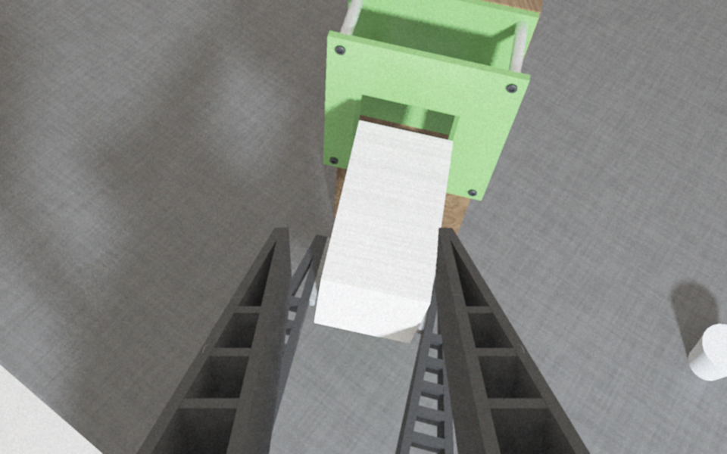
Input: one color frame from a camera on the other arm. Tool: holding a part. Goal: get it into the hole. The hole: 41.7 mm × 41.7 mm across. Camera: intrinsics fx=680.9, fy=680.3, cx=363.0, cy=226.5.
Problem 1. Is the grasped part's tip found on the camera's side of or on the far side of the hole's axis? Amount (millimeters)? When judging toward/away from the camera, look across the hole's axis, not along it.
6.5 mm to the camera's side

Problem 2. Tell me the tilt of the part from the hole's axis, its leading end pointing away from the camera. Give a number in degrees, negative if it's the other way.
0.4

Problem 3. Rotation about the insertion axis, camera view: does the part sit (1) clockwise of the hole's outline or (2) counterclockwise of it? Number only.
1

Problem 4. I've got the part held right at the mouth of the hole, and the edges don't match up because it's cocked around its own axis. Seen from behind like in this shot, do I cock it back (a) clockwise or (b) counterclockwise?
b

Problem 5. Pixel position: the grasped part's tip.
(398, 159)

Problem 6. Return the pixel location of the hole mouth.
(401, 137)

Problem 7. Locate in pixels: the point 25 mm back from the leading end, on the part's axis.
(389, 206)

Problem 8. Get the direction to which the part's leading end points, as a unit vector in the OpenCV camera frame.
[0.18, -0.84, 0.52]

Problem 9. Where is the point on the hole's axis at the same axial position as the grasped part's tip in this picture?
(393, 167)

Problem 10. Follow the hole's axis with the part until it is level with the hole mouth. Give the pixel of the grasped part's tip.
(406, 129)
